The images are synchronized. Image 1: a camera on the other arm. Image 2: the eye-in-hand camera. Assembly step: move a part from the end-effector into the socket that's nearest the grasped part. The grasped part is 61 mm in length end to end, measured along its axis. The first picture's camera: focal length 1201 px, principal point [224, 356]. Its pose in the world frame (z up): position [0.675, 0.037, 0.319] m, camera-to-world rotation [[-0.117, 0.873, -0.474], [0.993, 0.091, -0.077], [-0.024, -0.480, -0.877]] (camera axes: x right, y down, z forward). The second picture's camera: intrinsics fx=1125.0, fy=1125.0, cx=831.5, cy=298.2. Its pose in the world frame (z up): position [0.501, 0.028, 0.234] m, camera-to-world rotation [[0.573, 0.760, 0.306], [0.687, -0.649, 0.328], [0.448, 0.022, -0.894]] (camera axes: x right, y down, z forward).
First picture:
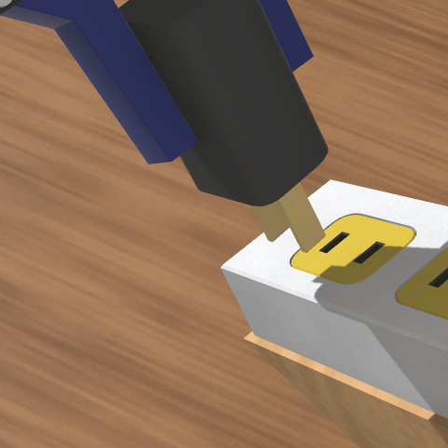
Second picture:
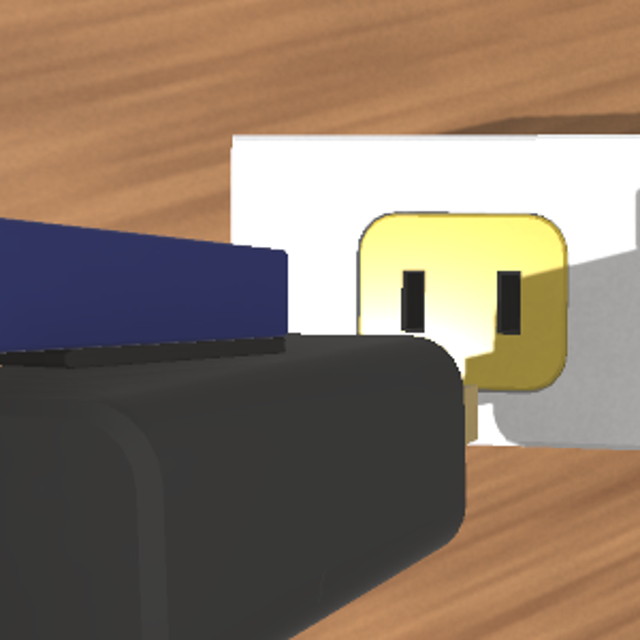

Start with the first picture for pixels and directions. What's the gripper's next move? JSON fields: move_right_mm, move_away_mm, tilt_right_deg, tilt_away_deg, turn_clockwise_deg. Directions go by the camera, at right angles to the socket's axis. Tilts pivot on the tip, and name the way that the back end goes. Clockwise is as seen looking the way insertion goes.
{"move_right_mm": 10.4, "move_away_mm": 6.6, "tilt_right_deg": 2, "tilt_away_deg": 2, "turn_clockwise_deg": 0}
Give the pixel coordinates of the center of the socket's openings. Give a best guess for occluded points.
[351, 247]
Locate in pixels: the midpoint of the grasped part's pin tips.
[297, 239]
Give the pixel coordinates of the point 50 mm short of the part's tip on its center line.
[198, 45]
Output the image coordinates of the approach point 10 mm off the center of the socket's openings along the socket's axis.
[336, 211]
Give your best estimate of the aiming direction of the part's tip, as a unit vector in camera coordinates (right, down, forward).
[0.43, 0.72, 0.54]
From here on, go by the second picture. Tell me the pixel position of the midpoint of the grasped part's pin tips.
[421, 410]
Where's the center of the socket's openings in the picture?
[460, 301]
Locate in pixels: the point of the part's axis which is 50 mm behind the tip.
[83, 522]
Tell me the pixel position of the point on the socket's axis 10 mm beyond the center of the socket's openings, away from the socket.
[421, 303]
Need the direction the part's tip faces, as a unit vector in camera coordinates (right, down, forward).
[0.13, -0.06, 0.99]
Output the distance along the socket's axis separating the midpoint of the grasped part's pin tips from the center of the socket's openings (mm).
11.2 mm
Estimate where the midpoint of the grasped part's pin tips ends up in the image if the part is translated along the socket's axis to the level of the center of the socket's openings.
[465, 399]
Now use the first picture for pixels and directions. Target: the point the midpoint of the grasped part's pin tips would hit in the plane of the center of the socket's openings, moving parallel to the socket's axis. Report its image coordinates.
[315, 279]
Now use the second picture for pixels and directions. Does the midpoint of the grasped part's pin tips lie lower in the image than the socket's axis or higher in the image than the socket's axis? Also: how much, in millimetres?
lower, 12.3 mm
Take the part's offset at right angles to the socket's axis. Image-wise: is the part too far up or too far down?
Too far down
